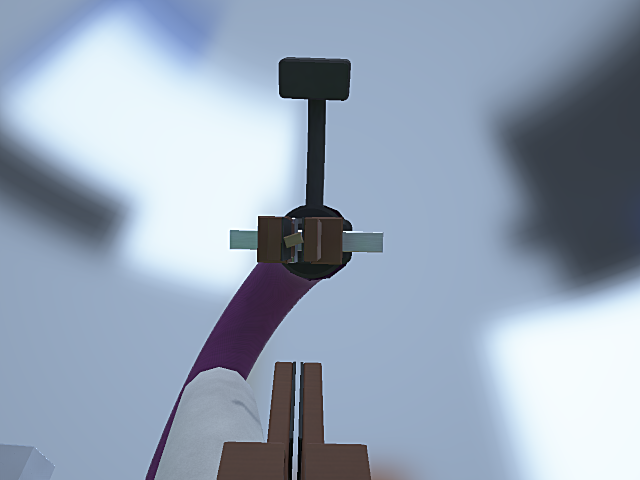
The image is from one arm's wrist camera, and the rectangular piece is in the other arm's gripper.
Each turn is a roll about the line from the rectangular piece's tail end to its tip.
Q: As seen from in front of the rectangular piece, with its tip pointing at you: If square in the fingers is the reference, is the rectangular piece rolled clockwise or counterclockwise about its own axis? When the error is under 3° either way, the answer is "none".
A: Counterclockwise
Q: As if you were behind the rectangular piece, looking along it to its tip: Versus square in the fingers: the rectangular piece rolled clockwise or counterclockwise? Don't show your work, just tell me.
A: Clockwise
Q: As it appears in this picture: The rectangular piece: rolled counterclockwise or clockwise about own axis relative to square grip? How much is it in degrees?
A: Counterclockwise, 20°
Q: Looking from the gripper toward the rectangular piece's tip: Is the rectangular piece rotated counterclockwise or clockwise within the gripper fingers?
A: Clockwise
